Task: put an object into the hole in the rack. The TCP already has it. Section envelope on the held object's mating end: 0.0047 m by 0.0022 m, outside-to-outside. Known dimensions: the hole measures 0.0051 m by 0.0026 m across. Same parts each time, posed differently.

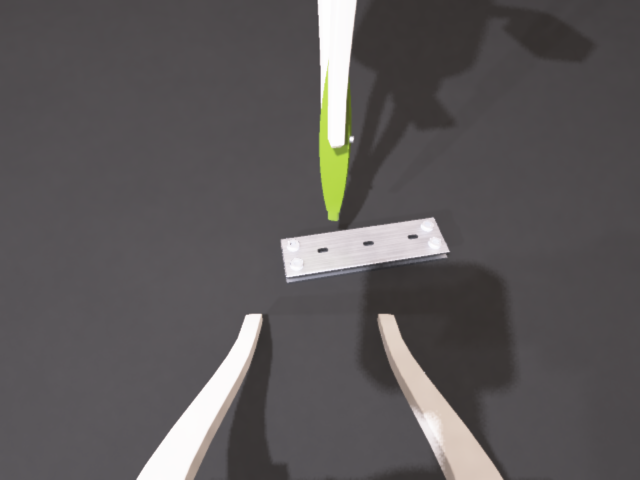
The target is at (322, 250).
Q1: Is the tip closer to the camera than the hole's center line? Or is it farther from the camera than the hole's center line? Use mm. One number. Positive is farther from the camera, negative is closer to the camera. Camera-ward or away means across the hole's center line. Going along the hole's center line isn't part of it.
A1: 7
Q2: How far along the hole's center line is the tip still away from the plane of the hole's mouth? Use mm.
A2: 14 mm

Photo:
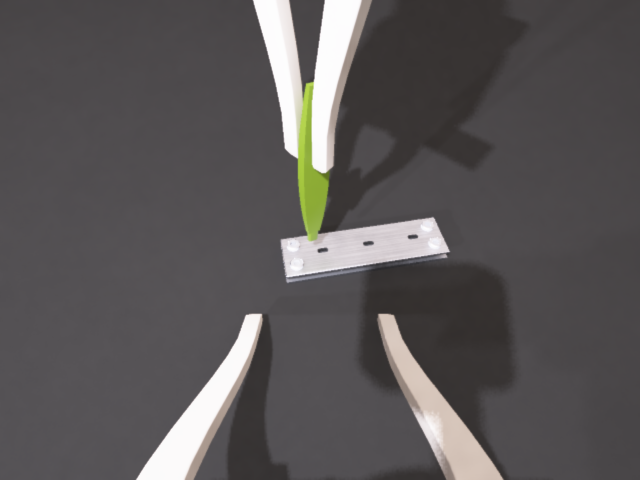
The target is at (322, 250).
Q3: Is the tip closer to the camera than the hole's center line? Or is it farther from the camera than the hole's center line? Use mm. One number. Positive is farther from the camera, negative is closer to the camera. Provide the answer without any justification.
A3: 0
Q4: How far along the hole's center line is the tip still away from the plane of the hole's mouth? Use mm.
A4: 9 mm

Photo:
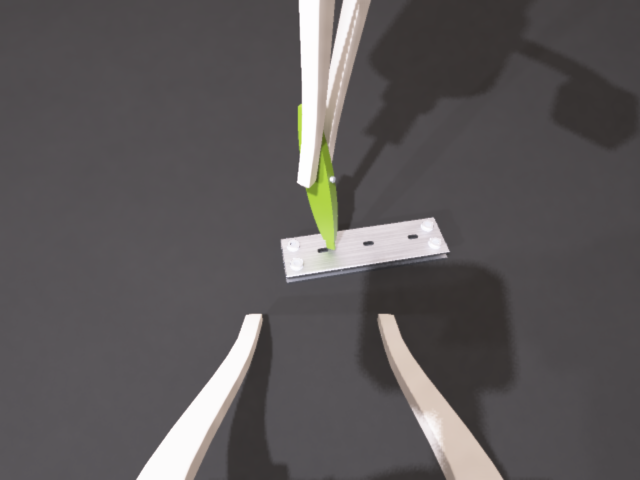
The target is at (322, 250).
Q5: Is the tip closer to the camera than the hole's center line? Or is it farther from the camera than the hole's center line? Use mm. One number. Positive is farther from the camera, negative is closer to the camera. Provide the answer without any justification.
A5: 1
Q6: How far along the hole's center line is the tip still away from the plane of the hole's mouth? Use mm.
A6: 1 mm

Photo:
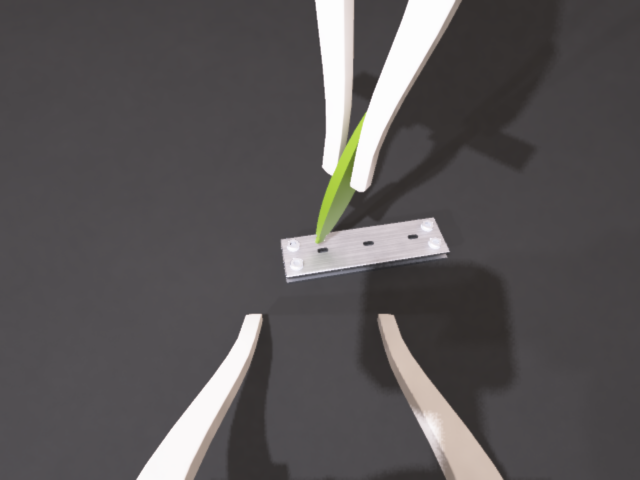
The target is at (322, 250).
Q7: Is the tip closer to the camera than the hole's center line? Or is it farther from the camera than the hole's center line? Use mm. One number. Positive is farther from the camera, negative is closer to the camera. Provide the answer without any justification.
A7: 2
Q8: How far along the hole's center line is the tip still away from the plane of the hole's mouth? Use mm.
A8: 4 mm

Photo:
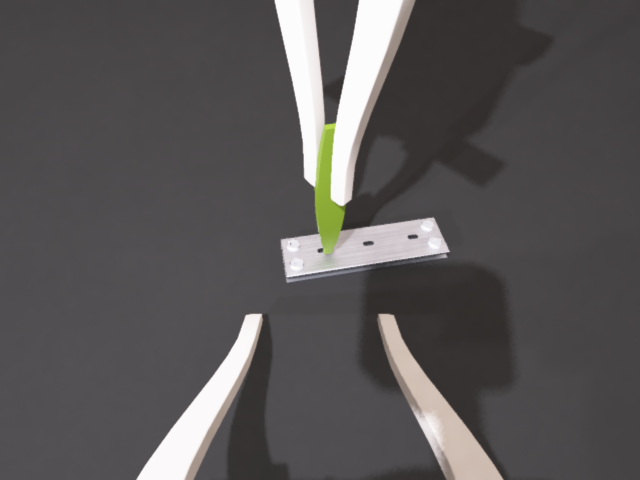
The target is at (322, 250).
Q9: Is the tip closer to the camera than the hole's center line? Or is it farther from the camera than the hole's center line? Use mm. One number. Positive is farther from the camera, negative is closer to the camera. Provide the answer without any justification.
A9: -2
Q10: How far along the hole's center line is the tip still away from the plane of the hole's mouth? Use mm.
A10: 2 mm

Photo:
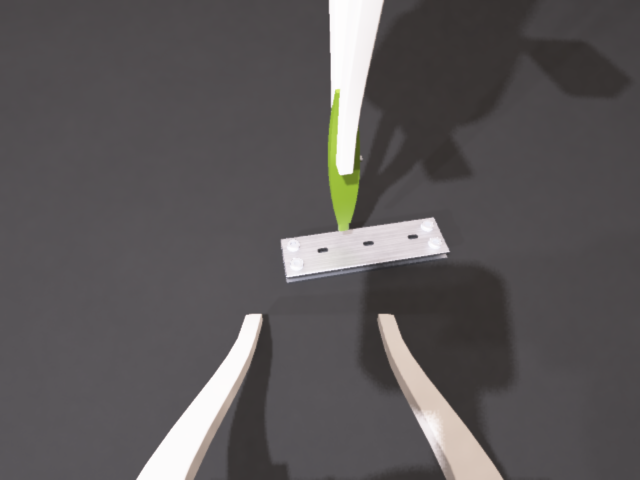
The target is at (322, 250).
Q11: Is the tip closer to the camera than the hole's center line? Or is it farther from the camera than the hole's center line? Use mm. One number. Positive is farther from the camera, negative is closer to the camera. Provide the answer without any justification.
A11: 6
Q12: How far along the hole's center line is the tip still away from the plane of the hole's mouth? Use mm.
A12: 9 mm

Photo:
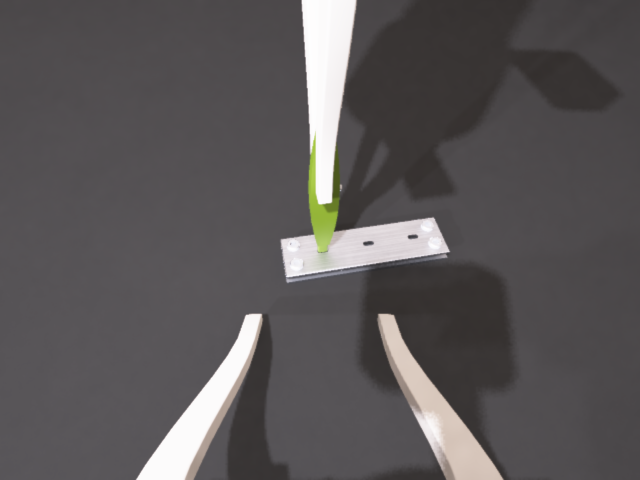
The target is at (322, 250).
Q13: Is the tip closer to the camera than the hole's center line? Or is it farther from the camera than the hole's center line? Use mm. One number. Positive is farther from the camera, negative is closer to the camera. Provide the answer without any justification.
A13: 0
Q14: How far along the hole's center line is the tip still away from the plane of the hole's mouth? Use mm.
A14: 0 mm

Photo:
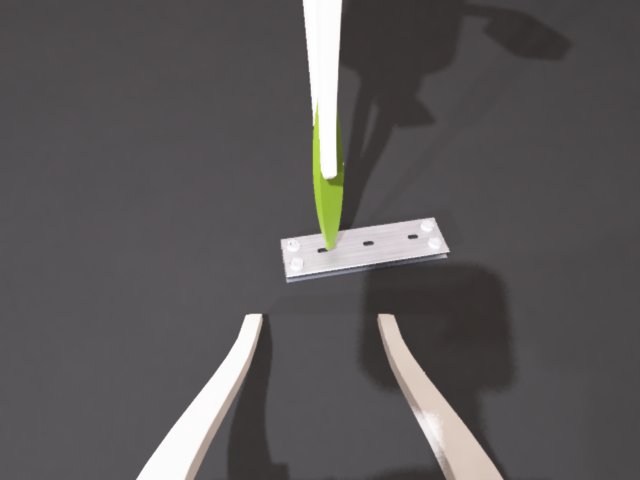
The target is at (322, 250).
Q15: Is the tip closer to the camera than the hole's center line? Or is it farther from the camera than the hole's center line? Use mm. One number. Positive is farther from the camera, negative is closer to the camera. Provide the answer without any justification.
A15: -1
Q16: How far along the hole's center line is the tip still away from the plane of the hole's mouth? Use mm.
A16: 3 mm
